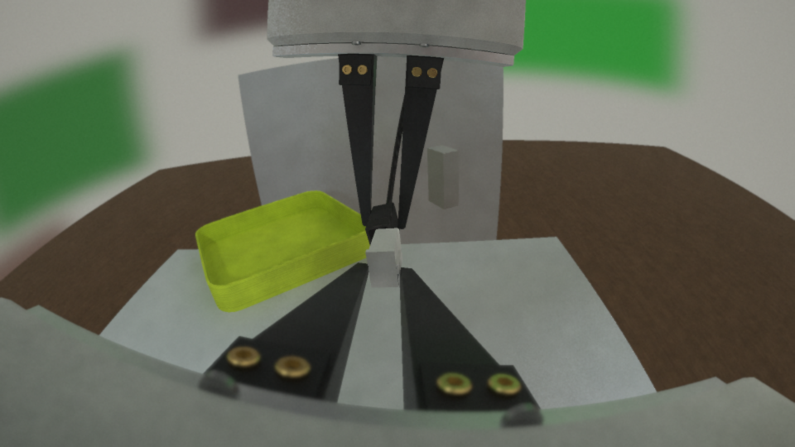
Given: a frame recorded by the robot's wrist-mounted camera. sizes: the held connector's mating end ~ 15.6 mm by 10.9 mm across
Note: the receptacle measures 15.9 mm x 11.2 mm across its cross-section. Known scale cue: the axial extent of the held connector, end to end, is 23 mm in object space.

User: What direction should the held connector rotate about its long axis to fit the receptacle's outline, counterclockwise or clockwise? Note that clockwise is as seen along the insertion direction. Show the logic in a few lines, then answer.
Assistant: Across its leading end, its midline runs from (377, 244) to (400, 243)
Matched to the receptacle, that would run from (377, 245) to (400, 241)
So it's rolled about 8° clockwise
=> Counterclockwise

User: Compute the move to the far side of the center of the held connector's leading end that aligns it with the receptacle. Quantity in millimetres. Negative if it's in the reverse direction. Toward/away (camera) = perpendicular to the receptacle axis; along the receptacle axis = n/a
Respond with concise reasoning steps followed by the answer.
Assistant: Leading end at (389, 243), receptacle at (381, 241)
Gap along the axis ≈ 26.9 mm
Pushed straight in, it lands at (393, 219)
Its miss has a component of 23.3 px to the near side
Scale that way ≈ 1.66 px/mm
Offset = 23.3 / 1.66 = 14.0 mm
=> 14.0

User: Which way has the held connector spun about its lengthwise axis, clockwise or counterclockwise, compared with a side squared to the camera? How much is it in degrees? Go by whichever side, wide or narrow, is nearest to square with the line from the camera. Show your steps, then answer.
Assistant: Across its leading end, its midline runs from (377, 244) to (400, 243)
Square to the camera, that would run from (377, 240) to (400, 246)
So it's rolled about 19° counterclockwise
=> Counterclockwise, 19 degrees

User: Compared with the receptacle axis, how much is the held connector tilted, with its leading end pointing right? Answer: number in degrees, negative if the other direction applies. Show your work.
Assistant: Leading end at (389, 243)
20 mm back along its center line: (383, 266)
If it were straight, that would be at (385, 266)
The difference has a component of 1.7 px left
At about 2.46 px/mm, that's 1.7 / 2.46 = 0.7 mm
Its rear end leans asin(0.7 / 20) = 2° that way, so its leading end points right
=> 2

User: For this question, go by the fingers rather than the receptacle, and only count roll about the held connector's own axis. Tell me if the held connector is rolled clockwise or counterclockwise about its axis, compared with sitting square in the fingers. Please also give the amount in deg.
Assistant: Counterclockwise, 12 degrees
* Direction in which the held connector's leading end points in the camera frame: [0.10, -0.42, 0.90]
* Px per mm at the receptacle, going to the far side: 1.6
